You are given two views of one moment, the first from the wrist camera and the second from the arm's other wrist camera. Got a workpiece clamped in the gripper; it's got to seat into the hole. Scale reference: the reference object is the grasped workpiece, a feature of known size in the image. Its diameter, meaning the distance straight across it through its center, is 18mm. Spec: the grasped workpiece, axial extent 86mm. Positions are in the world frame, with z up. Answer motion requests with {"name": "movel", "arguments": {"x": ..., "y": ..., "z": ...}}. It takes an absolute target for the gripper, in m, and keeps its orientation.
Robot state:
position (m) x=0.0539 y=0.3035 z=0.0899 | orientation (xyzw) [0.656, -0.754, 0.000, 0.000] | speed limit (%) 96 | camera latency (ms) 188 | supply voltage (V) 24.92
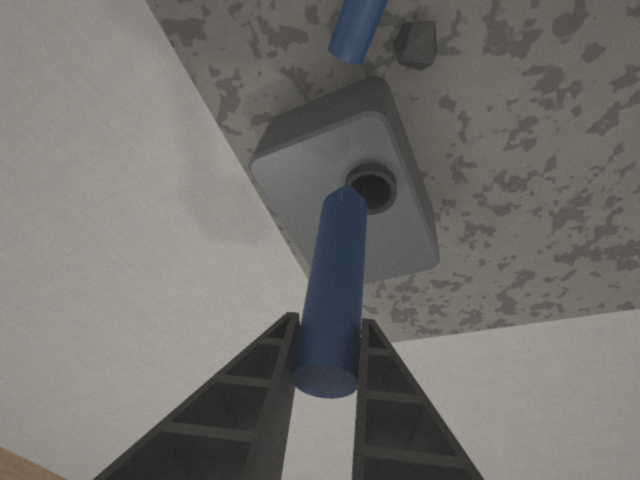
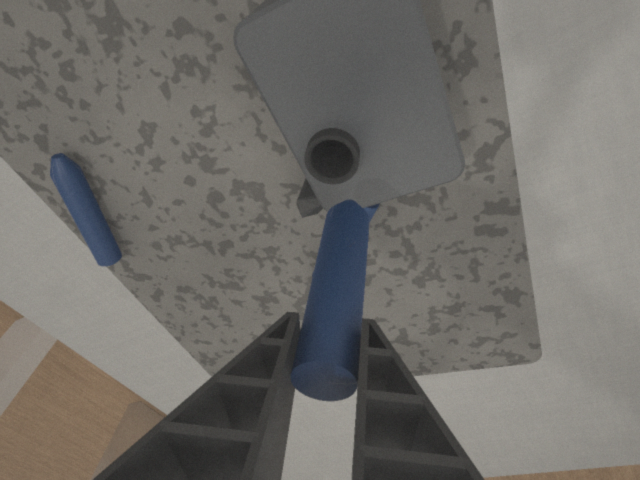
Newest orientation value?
[0.656, -0.754, 0.000, 0.000]
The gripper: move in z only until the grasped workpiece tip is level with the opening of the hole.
{"name": "movel", "arguments": {"x": 0.0539, "y": 0.3035, "z": 0.0722}}
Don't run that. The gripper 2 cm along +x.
{"name": "movel", "arguments": {"x": 0.0739, "y": 0.3035, "z": 0.0899}}
